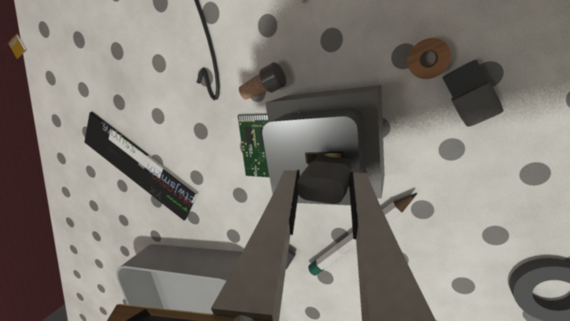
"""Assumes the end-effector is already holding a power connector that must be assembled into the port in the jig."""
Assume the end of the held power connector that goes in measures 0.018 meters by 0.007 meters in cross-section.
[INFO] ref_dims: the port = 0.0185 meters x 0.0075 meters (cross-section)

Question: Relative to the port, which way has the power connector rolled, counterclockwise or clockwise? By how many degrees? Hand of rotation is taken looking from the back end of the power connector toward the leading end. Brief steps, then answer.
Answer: Across its leading end, its midline runs from (317, 161) to (352, 165)
Matched to the port, that would run from (317, 163) to (352, 163)
So it's rolled about 7° clockwise
Answer: 7° clockwise
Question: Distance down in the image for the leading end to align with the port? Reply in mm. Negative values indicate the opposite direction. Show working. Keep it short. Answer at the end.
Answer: Leading end at (334, 163), port at (324, 160)
Gap along the axis ≈ 1.4 mm
Pushed straight in, it lands at (335, 162)
Its miss has a component of 0.8 px down in the image
Scale that way ≈ 1.82 px/mm
Offset = 0.8 / 1.82 = 0.4 mm
Answer: -0.4
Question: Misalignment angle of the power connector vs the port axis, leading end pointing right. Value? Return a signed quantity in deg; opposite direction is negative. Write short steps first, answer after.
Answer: Leading end at (334, 163)
30 mm back along its center line: (321, 187)
If it were straight, that would be at (319, 187)
The difference has a component of 1.4 px right
At about 2.37 px/mm, that's 1.4 / 2.37 = 0.6 mm
Its back end leans asin(0.6 / 30) = 1° that way, so its leading end points left
Answer: -1
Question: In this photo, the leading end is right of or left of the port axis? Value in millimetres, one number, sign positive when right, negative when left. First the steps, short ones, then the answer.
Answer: Leading end at (334, 163), port at (324, 160)
Gap along the axis ≈ 1.4 mm
Pushed straight in, it lands at (335, 162)
Its miss has a component of 10.8 px right
Scale that way ≈ 1.92 px/mm
Offset = 10.8 / 1.92 = 5.6 mm
Answer: 5.6
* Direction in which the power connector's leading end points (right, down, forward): [0.34, -0.32, 0.89]
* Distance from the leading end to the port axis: 5.7 mm
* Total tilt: 1°
